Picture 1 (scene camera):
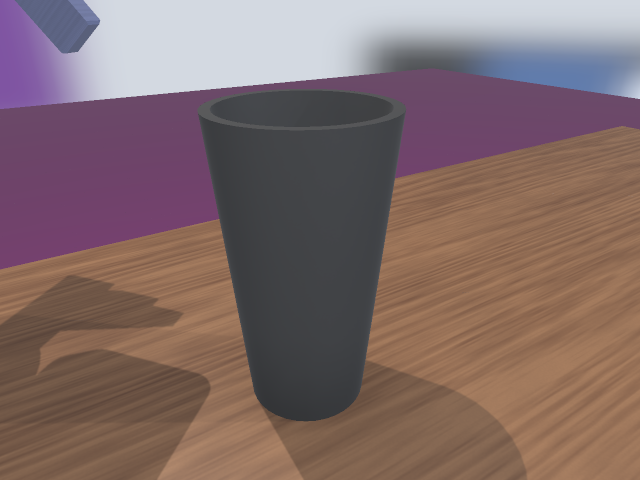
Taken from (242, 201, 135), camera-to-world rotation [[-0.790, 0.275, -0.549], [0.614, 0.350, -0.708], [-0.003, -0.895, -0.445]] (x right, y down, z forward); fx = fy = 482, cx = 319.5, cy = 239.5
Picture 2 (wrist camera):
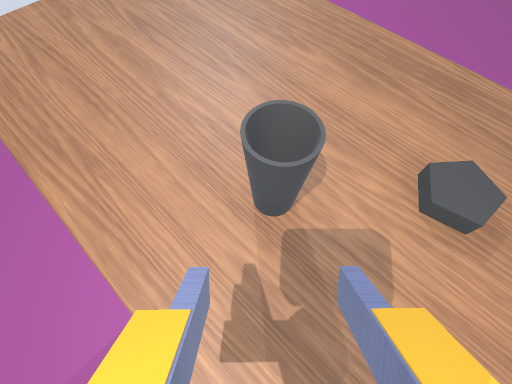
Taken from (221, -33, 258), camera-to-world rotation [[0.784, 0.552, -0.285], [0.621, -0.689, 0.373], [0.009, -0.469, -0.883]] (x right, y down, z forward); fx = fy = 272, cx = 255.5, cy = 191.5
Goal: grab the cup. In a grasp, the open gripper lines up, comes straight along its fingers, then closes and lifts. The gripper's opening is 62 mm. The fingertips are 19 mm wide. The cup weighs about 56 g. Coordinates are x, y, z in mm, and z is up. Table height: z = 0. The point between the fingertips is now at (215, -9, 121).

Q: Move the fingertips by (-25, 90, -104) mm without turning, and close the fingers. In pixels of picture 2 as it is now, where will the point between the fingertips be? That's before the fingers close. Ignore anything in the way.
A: (301, 209)

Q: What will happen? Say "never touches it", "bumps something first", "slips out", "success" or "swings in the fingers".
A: bumps something first

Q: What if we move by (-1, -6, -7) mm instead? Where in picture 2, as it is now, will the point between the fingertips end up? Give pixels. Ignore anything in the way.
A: (264, 295)

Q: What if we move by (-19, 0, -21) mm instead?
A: (244, 268)

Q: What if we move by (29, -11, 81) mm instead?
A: (399, 362)

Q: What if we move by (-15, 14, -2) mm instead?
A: (266, 243)
